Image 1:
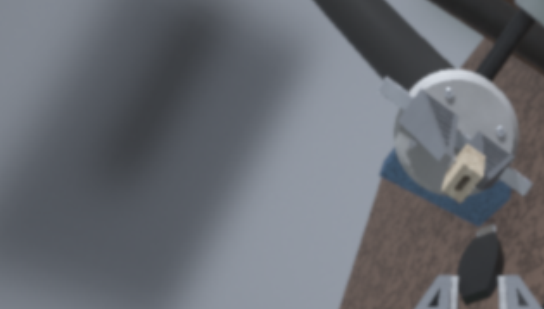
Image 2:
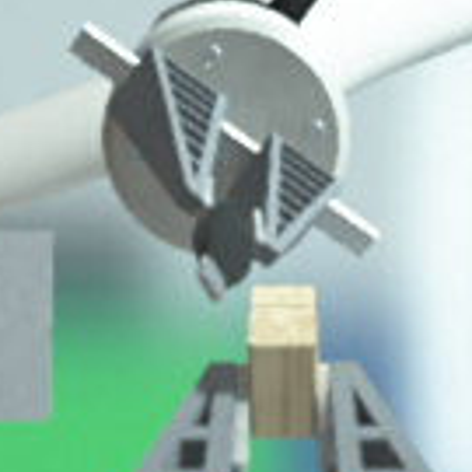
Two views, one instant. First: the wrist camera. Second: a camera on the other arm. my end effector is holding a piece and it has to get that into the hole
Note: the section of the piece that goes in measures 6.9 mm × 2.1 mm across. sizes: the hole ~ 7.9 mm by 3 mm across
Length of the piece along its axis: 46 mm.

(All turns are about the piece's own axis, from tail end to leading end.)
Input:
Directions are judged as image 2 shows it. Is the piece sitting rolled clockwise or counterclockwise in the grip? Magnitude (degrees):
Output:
23° clockwise
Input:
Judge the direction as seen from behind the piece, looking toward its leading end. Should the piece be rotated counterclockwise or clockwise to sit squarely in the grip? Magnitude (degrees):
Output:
23° clockwise
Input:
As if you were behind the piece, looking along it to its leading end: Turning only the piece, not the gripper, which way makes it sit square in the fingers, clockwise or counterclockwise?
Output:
clockwise
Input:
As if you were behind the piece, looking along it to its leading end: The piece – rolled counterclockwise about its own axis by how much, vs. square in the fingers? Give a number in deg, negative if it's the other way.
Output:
23
